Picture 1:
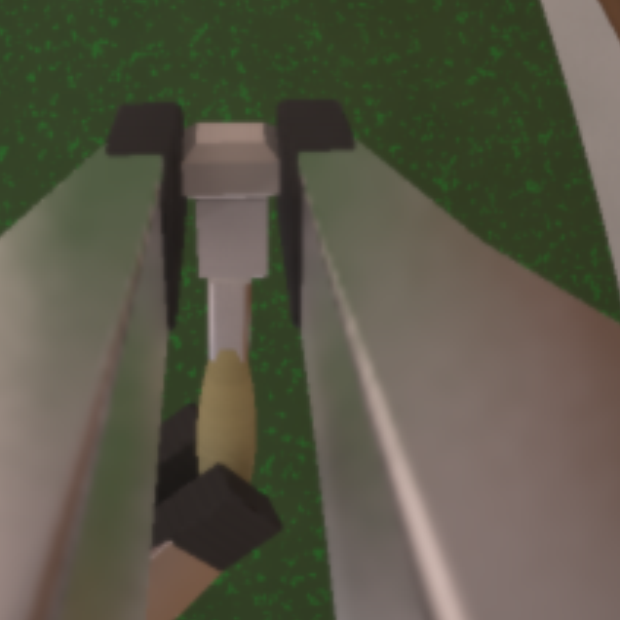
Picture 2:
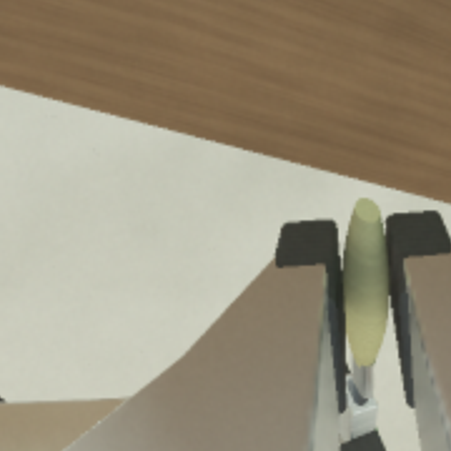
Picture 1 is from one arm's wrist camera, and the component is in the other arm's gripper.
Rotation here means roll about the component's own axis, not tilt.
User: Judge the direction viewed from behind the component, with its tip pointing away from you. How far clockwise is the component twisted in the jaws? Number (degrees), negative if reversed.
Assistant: -23
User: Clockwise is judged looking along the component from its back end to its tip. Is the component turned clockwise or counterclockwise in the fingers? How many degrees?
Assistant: counterclockwise, 23°
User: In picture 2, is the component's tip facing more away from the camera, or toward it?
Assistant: away
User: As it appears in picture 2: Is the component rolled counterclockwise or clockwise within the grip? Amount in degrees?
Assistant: counterclockwise, 23°
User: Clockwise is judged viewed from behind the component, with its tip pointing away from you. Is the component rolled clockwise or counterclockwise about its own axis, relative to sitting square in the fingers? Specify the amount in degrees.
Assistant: counterclockwise, 23°
